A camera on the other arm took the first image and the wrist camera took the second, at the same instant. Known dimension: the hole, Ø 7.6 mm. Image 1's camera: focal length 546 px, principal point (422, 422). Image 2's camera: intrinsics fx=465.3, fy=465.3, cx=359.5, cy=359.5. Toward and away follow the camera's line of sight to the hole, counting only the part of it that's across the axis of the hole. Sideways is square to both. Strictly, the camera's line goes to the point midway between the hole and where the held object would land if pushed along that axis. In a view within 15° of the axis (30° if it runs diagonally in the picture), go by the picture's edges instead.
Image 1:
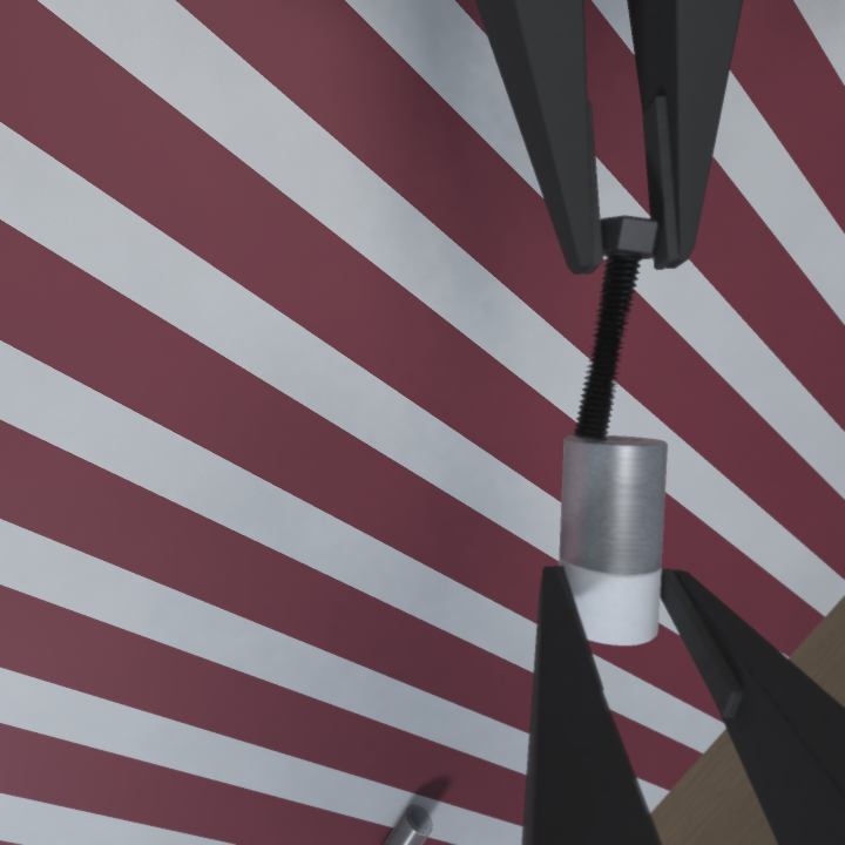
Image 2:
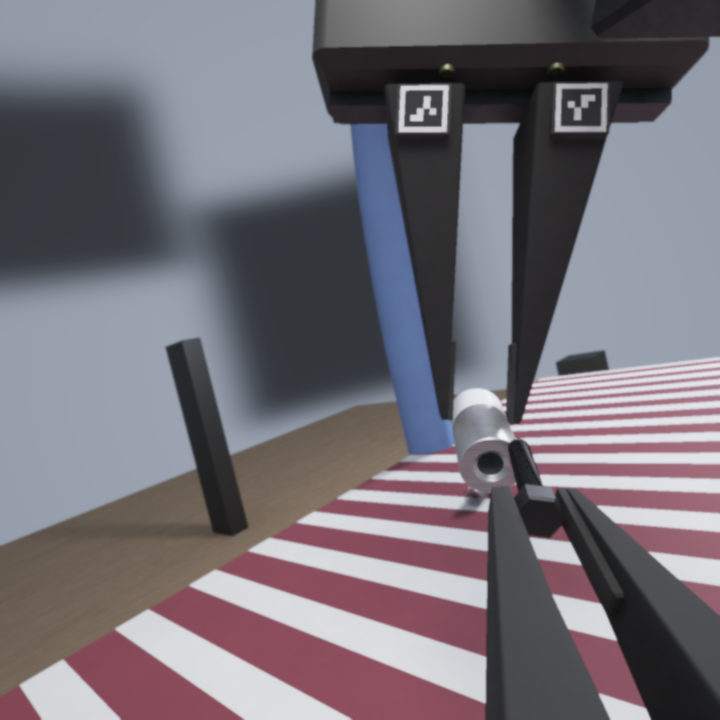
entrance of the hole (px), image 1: (614, 438)
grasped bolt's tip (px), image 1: (589, 438)
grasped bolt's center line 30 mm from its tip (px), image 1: (622, 263)
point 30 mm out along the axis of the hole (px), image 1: (621, 278)
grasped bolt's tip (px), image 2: (518, 448)
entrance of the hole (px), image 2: (491, 466)
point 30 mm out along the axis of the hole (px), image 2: (511, 538)
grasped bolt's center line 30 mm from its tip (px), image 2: (534, 501)
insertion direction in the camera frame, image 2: [0.11, -0.33, 0.94]
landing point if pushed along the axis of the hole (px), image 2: (518, 447)
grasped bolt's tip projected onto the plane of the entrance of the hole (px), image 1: (589, 441)
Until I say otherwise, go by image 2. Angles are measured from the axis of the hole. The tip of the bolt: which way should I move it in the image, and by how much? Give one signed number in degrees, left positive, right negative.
3°
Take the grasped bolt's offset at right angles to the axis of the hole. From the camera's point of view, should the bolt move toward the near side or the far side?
Toward the far side.
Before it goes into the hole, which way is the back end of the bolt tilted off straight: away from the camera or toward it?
The back end is tilted 9° toward the camera.
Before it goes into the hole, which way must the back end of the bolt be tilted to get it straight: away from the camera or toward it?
The back end must be tilted 9° away from the camera.
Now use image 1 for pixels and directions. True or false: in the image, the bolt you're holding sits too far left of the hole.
True
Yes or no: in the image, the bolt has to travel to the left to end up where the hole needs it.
No
